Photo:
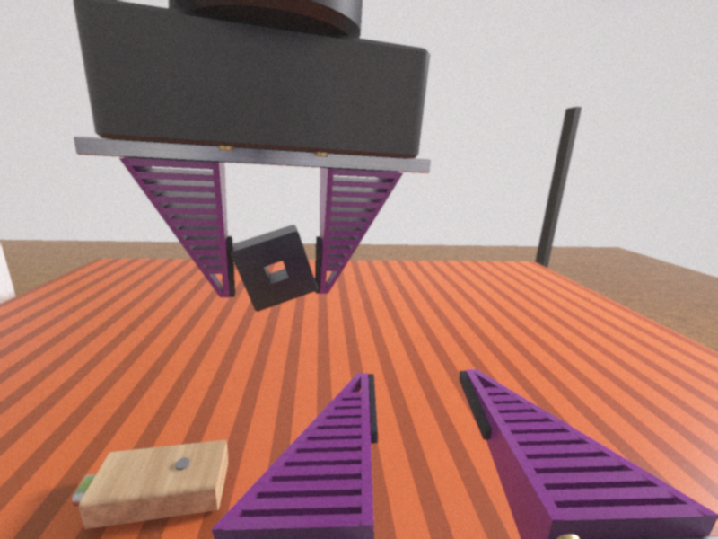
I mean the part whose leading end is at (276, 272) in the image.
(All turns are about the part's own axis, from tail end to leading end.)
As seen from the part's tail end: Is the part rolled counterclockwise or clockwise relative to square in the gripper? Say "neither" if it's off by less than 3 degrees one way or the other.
clockwise
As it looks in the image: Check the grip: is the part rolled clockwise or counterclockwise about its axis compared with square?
counterclockwise
